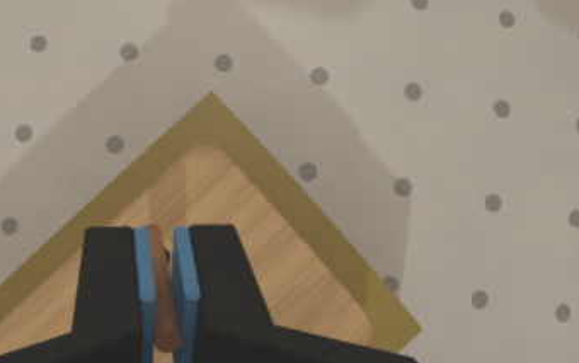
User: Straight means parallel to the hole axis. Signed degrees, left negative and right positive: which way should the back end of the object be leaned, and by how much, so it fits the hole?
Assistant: -11°
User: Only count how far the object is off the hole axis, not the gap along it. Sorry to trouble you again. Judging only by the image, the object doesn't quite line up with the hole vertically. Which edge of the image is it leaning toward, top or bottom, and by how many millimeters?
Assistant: Top, 4.5 mm
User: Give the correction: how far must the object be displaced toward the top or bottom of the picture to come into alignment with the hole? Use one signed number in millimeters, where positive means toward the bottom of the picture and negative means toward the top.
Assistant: +4.5 mm
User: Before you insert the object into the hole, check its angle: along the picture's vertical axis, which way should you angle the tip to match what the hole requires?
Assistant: Down
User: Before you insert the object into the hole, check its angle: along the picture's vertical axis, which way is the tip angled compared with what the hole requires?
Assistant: Up
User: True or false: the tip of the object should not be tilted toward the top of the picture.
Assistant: True
